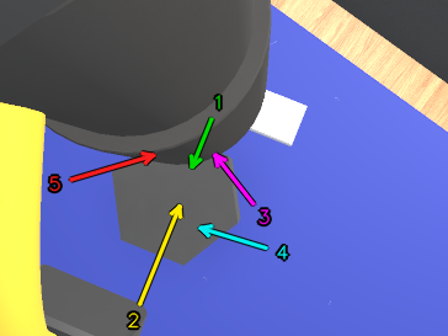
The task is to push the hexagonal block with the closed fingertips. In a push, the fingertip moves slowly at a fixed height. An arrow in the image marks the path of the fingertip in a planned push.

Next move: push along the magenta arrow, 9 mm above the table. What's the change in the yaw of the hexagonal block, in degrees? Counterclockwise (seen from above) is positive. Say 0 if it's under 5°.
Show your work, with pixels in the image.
The push goes from (253, 204) to (215, 155).
In the image, it goes mostly up.
The center of mass is at (180, 196).
The push's line passes right of the center of mass.
Pushing up, right of the center of mass, turns it counterclockwise.
Answer: 23
